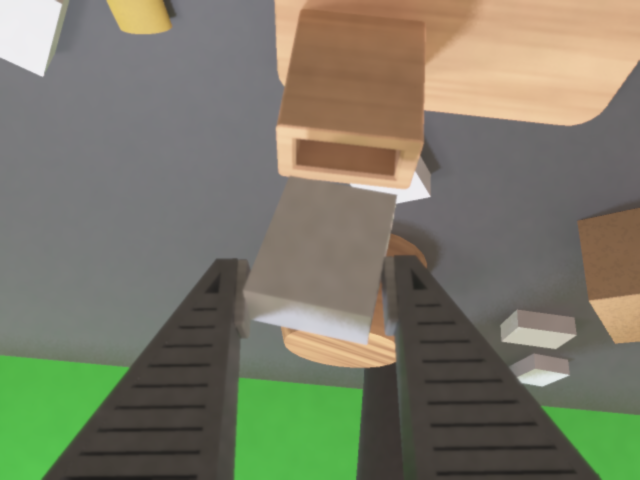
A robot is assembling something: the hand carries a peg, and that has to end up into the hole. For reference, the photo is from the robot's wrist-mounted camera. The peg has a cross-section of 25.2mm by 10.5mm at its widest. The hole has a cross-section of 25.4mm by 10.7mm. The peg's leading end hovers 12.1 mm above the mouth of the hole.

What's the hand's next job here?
Swing the peg's back end 8 degrees right and 10 degrees away from the camera, pivoting on its leading end. Turn it 3 degrees clockwise, as seen from its back end. Then slide it straight in.
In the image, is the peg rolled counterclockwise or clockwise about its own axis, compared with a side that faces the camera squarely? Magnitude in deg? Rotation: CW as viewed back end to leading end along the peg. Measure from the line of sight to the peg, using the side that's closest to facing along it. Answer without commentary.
9 degrees counterclockwise
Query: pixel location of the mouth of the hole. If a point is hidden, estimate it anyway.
(346,160)
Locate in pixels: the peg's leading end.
(341,200)
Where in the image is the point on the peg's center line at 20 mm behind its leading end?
(321,266)
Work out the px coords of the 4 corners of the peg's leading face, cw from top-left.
(289,175), (397,194), (392,225), (291,206)
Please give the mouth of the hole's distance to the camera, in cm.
13.4 cm
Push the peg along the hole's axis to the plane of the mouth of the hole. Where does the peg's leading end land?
(346,160)
